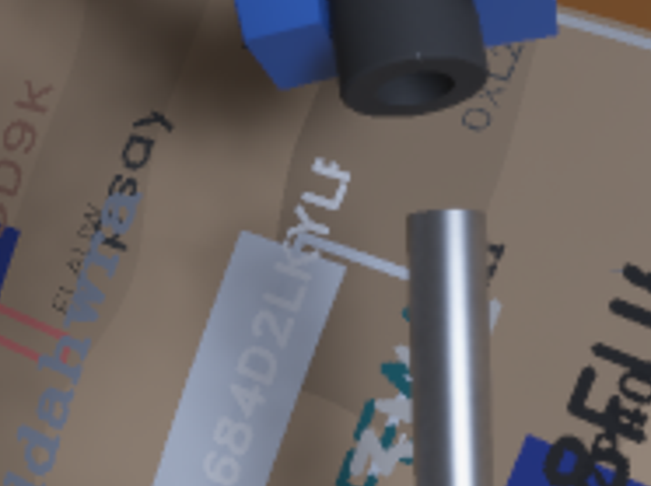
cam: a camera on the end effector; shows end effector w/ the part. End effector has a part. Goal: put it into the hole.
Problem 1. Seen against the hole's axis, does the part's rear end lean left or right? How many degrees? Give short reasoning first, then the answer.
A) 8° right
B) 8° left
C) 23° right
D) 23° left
Tip at (446, 215)
20 mm back along its center line: (451, 406)
If it were straight, that would be at (478, 402)
The difference has a component of 27.2 px left
At about 9.81 px/mm, that's 27.2 / 9.81 = 2.8 mm
Its rear end leans asin(2.8 / 20) = 8° that way, so its tip points right
=> B
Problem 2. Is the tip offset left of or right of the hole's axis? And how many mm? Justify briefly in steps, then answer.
Tip at (446, 215), hole at (415, 89)
Gap along the axis ≈ 15.9 mm
Pushed straight in, it lands at (423, 79)
Its miss has a component of 9.1 px right
Scale that way ≈ 9.34 px/mm
Offset = 9.1 / 9.34 = 1.0 mm
=> right, 1.0 mm
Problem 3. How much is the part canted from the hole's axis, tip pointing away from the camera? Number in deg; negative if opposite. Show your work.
If it were straight, the part would be seen about 73° from end-on
It's seen about 82° from end-on
Its rear end leans 82 - 73 = 9° farther from the camera, so its tip points closer to the camera
=> -9
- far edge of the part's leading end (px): (447, 220)
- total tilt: 12°
